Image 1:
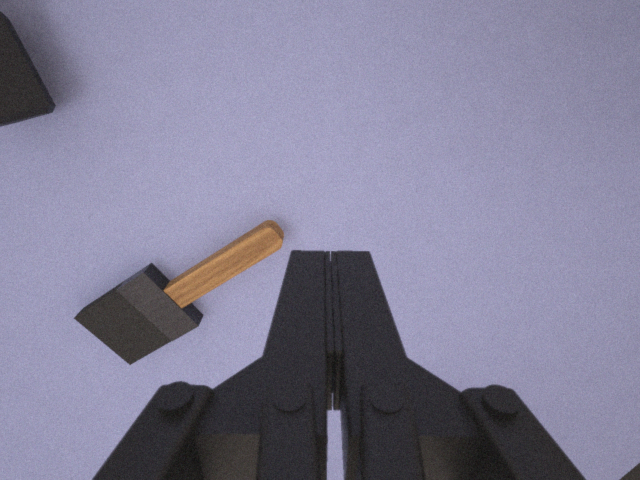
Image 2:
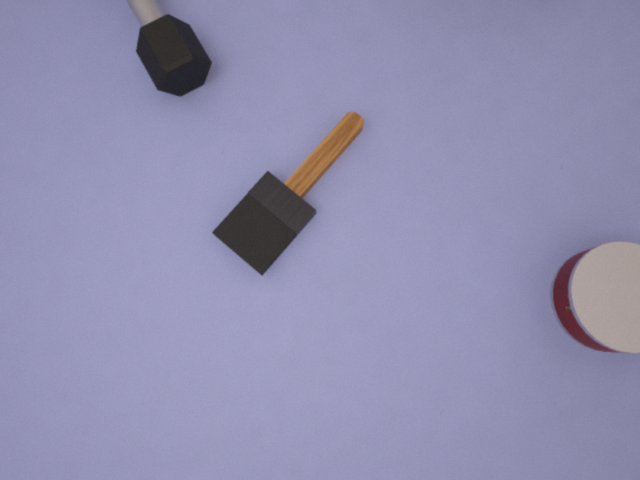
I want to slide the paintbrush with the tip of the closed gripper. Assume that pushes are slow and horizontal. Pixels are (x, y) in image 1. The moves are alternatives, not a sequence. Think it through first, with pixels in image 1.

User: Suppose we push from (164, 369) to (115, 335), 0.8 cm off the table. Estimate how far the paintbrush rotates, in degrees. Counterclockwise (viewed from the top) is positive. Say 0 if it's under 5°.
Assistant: Center of mass: (168, 299)
Looking along the push, its line passes 5.5 cm left of the center of mass.
Pushing on the left turns it clockwise.
Answer: -20

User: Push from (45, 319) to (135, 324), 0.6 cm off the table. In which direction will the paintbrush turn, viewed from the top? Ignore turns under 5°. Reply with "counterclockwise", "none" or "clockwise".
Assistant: Center of mass: (168, 299)
Looking along the push, its line passes 2.5 cm right of the center of mass.
Pushing on the right turns it counterclockwise.
Answer: counterclockwise

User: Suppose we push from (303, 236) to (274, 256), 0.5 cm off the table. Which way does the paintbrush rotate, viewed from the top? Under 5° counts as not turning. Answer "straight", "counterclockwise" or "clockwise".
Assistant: Center of mass: (168, 299)
Looking along the push, its line passes 2.0 cm left of the center of mass.
The fingertip meets that side 70° from head-on, so it slides along it, and the force ends up near the center of mass.
Answer: straight

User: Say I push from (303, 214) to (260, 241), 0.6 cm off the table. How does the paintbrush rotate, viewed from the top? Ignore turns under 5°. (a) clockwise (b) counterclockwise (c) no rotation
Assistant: Center of mass: (168, 299)
Looking along the push, its line passes 0.1 cm right of the center of mass.
That leaves almost no lever to turn it.
Answer: c
